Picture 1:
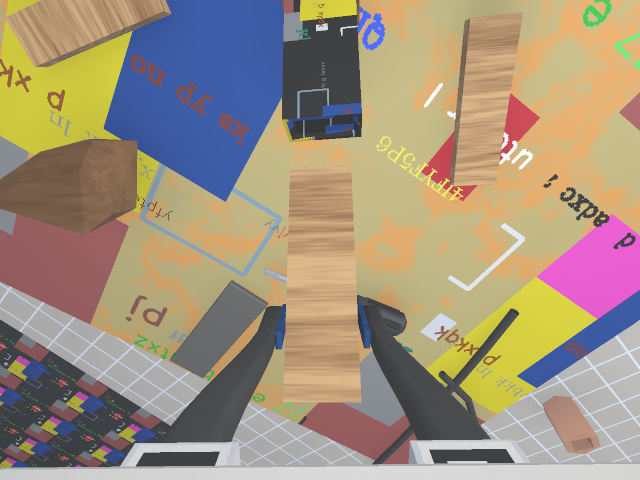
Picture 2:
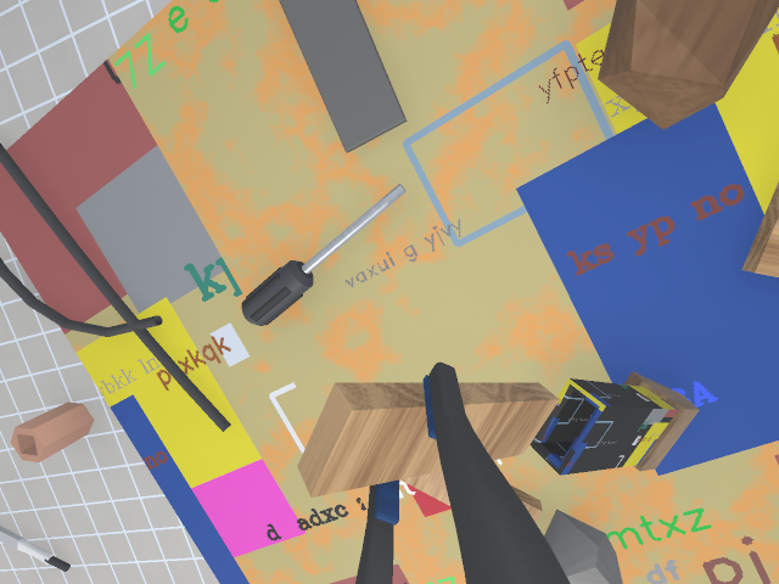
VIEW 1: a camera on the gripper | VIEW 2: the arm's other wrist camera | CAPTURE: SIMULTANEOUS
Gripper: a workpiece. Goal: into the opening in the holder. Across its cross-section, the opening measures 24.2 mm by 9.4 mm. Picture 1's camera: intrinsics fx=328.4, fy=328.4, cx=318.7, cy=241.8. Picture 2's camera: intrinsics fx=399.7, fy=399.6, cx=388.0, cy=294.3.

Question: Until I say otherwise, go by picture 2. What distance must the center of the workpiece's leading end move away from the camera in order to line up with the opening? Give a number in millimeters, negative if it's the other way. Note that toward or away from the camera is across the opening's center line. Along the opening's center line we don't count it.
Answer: -1

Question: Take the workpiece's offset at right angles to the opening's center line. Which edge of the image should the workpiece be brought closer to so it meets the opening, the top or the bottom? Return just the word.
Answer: bottom

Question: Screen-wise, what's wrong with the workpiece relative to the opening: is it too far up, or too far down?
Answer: It's too far up on the screen.

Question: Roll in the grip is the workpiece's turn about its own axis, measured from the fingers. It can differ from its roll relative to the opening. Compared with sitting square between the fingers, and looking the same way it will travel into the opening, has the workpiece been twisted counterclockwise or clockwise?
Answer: counterclockwise

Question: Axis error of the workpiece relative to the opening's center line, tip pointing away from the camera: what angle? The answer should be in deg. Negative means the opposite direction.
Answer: 4

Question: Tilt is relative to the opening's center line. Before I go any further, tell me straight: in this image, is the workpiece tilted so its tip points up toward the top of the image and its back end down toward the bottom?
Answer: Yes

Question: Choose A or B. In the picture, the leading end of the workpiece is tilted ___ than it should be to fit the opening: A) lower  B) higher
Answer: B
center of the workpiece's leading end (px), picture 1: (321, 172)
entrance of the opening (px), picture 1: (323, 128)
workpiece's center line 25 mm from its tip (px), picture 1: (321, 231)
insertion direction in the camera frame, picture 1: [-0.01, -0.97, 0.26]
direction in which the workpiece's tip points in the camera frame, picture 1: [0.00, -0.94, 0.34]
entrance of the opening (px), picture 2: (564, 426)
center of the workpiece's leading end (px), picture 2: (531, 418)
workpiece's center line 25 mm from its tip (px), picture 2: (486, 423)
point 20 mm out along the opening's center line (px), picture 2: (530, 426)
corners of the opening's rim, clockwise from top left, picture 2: (571, 390), (593, 407), (557, 462), (538, 443)
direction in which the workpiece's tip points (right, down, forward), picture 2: [0.76, 0.14, 0.63]
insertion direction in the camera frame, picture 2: [0.80, 0.18, 0.57]
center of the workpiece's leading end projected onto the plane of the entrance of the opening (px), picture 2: (561, 418)
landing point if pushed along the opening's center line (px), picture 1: (320, 132)

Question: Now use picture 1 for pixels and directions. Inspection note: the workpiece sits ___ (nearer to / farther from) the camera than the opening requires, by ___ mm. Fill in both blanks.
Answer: Farther from, 2 mm

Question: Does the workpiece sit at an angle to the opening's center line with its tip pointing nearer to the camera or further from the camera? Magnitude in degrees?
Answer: 5° further

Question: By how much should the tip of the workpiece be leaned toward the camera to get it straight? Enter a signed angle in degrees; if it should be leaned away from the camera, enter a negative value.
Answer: 5°
